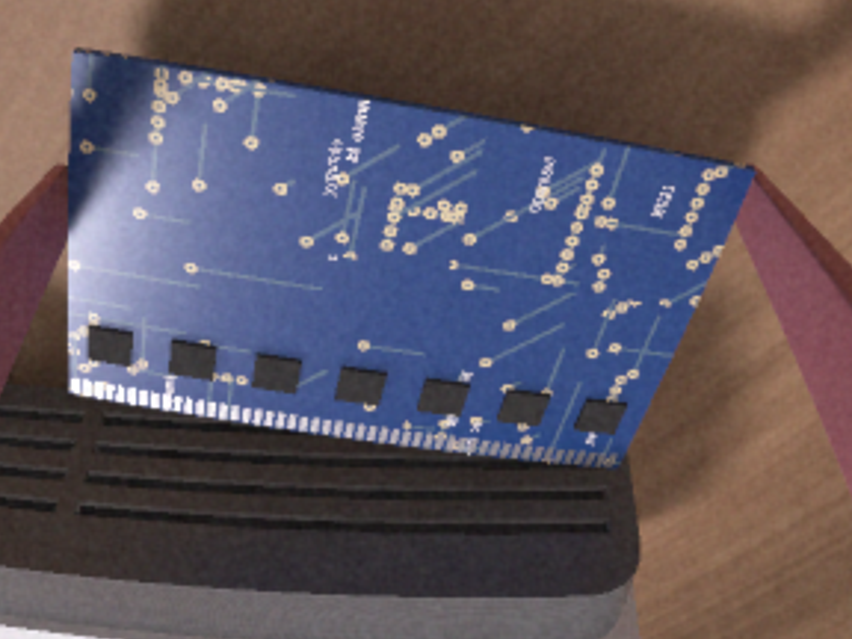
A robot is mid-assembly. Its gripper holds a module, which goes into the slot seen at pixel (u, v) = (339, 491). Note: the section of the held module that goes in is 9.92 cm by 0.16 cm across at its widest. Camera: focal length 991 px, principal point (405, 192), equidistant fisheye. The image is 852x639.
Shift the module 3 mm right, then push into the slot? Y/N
No. That move goes the wrong way. Tilt the module's rear end 12.3° left and 4.6° closer to the camera, pivoting on its leading end. Shift the module 3 mm left. Then slide it straight in.

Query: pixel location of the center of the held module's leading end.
(349, 435)

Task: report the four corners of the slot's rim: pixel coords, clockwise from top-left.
(98, 473), (591, 488), (592, 497), (96, 482)

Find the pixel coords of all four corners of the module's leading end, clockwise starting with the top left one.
(86, 389), (602, 462), (603, 468), (84, 396)

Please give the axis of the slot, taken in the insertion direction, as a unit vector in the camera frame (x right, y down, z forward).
[0.00, 0.78, 0.62]

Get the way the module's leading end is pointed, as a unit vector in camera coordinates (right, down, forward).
[-0.20, 0.83, 0.53]

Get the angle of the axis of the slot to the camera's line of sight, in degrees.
34.5

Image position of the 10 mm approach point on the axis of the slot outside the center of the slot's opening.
(336, 460)

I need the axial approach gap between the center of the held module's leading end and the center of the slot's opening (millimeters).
17

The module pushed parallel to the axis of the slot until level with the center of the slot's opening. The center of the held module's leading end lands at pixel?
(354, 491)

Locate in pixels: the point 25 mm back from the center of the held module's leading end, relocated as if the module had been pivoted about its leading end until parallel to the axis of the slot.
(342, 338)

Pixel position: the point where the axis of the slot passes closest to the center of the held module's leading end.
(334, 435)
